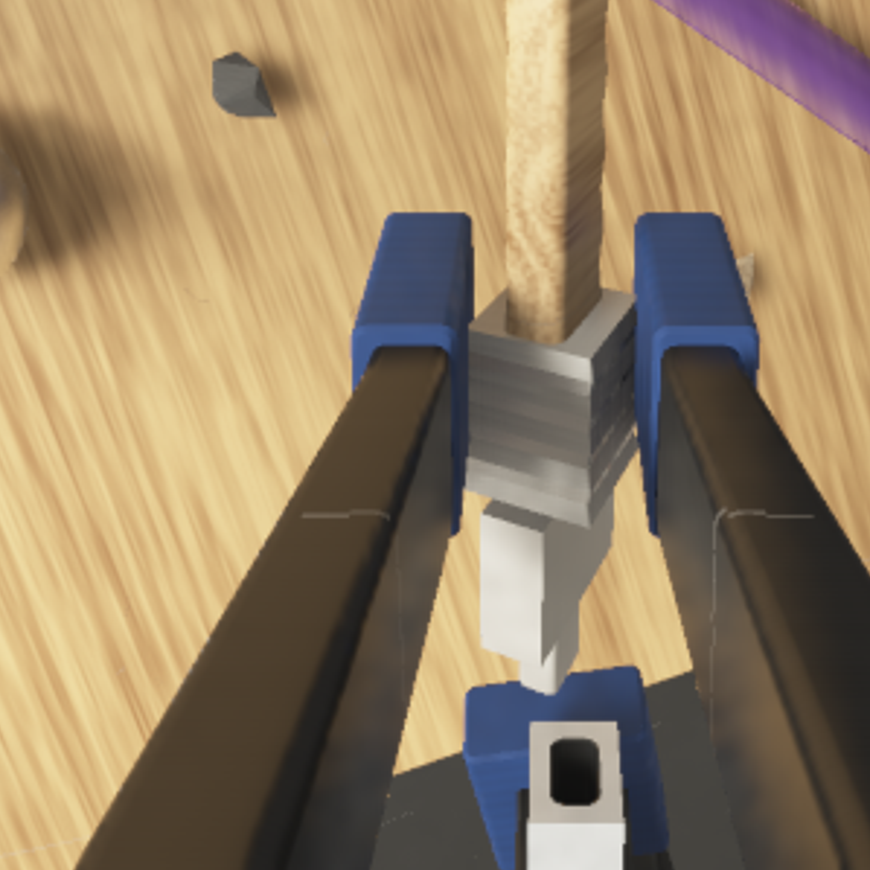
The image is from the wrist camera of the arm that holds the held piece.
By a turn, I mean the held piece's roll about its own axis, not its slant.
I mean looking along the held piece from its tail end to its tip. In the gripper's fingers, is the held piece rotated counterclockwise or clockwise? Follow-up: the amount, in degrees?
Clockwise, 24°

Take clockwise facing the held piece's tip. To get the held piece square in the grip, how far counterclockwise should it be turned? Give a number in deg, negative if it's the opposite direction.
-24
